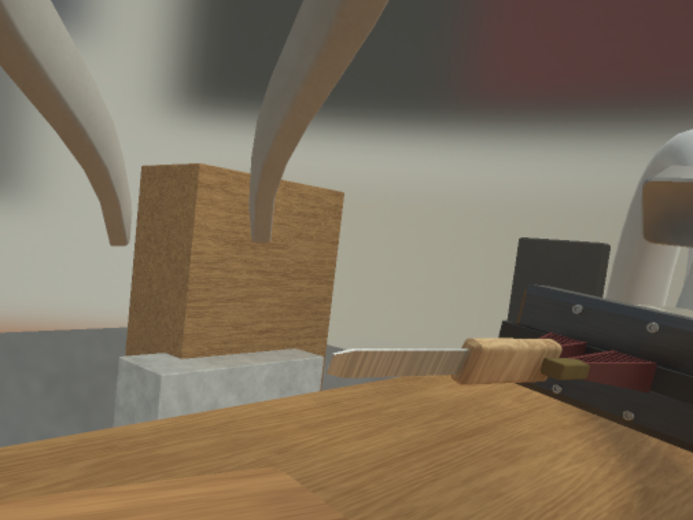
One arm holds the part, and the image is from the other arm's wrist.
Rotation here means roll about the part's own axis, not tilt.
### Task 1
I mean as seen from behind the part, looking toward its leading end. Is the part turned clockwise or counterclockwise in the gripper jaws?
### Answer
Counterclockwise
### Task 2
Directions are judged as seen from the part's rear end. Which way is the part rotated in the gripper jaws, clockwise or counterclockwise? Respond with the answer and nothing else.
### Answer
Counterclockwise
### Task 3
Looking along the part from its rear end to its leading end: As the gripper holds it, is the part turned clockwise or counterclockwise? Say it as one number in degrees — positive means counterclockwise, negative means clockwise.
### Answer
14
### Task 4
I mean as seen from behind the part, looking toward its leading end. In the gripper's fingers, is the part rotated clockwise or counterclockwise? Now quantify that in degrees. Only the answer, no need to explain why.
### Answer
14° counterclockwise
